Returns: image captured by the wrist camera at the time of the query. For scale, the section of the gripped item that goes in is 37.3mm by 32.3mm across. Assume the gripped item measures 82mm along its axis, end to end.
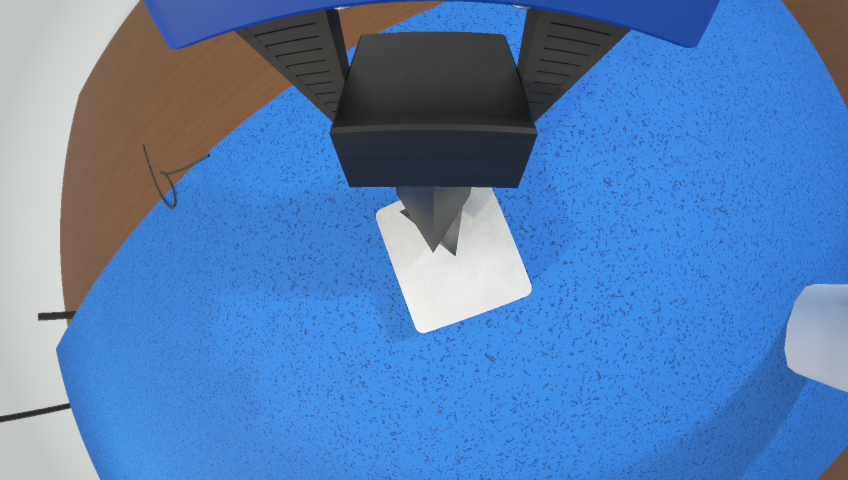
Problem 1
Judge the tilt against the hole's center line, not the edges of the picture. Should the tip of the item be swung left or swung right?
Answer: It should be swung right.
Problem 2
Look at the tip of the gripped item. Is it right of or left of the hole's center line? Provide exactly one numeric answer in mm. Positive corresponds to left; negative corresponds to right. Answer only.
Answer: 1.1
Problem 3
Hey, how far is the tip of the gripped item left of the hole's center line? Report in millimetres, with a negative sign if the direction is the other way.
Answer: 1.1
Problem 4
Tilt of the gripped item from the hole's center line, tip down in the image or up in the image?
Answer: Down
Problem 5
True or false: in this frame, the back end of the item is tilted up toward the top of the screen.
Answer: True
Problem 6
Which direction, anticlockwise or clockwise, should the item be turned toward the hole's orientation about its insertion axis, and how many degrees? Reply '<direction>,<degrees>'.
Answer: anticlockwise,19.2
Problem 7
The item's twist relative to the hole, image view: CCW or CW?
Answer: CW
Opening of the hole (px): [439, 216]
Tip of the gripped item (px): [433, 212]
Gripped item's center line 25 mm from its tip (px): [433, 182]
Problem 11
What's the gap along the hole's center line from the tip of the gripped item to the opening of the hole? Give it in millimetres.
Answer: Hard to tell when looking along the axis: probably 4 to 22 mm. A look from the side would help.
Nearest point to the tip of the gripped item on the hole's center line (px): [435, 213]
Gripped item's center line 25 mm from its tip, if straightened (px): [419, 203]
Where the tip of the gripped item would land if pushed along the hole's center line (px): [437, 215]
